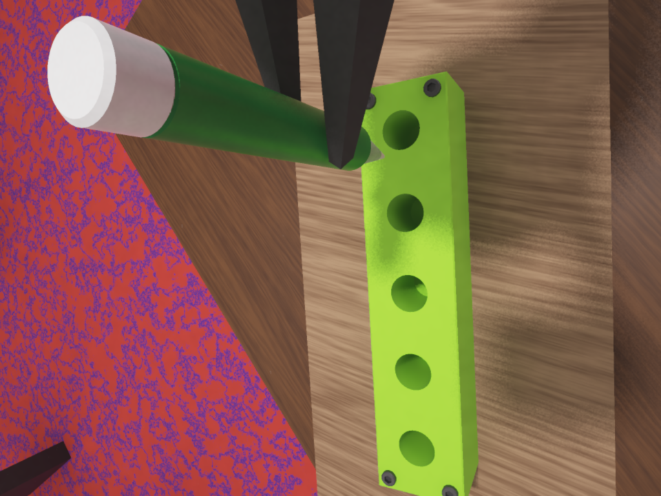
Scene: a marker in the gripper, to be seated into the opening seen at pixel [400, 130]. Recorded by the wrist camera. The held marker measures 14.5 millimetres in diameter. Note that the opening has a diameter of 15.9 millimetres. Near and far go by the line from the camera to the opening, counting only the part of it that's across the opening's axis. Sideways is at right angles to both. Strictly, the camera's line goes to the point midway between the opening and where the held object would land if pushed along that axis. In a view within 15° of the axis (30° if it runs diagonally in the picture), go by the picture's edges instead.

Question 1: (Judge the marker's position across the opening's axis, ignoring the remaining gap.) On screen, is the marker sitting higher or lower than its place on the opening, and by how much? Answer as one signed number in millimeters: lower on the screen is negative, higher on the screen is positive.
-11.6 mm
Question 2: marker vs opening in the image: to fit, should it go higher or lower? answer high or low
high
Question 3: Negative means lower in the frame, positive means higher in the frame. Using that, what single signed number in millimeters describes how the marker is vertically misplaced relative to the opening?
-11.6 mm
